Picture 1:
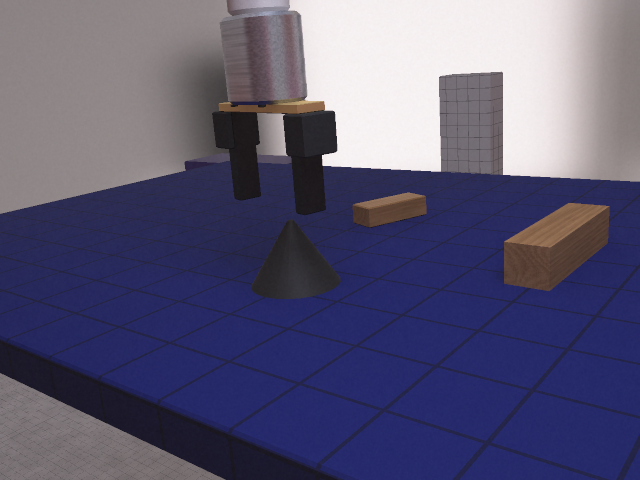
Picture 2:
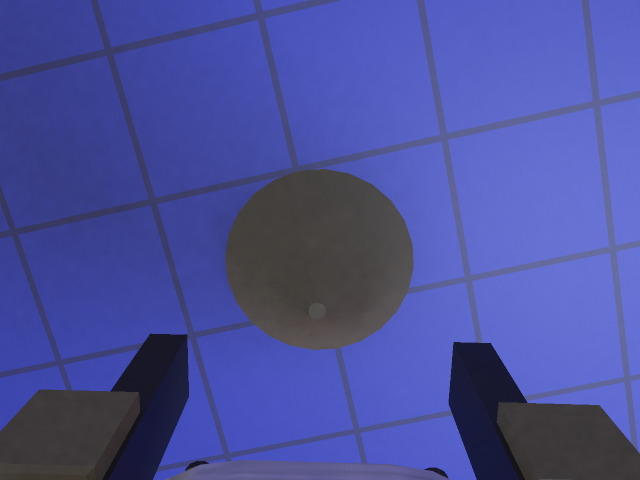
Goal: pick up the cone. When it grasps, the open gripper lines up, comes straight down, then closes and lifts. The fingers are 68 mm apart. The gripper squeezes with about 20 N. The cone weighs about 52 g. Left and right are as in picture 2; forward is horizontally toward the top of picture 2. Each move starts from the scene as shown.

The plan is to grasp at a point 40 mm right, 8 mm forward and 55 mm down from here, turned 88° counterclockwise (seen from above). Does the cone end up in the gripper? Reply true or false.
false

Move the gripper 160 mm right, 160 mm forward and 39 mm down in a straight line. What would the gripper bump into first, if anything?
The bar
